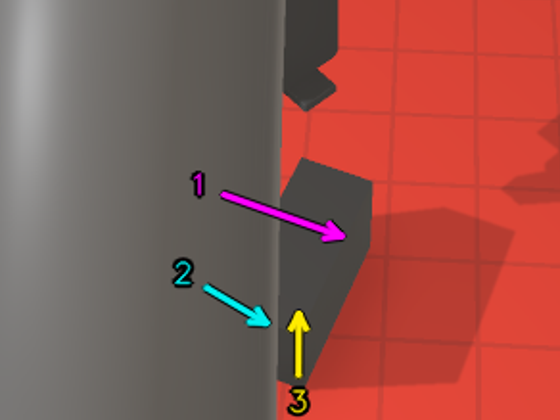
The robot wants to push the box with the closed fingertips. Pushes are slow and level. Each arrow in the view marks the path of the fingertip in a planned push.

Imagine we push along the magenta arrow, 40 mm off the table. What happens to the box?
It slides, and turns clockwise by about 55° (seen from above).
